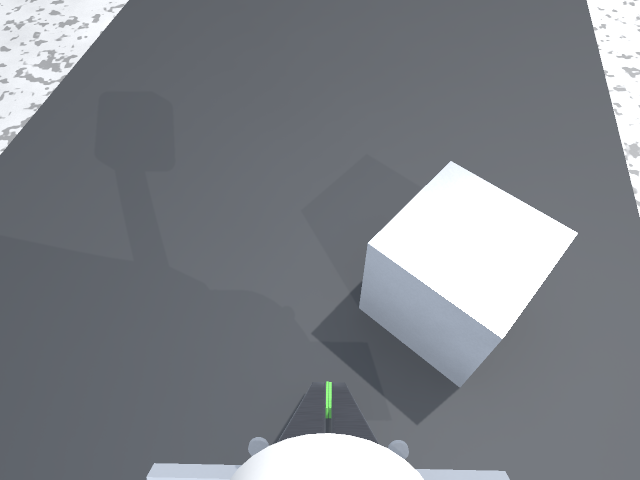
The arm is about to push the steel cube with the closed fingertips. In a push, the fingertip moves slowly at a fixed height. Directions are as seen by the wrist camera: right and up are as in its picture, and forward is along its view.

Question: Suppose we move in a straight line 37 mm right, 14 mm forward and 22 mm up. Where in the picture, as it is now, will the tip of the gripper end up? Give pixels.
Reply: (414, 322)

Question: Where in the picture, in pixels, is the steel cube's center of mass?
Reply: (455, 275)

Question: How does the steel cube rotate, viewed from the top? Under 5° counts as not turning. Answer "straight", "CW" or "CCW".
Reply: straight

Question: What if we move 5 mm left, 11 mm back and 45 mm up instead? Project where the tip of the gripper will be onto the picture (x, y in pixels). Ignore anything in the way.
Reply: (317, 274)

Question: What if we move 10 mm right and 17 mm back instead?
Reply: (358, 401)

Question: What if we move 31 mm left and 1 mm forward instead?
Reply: (249, 385)
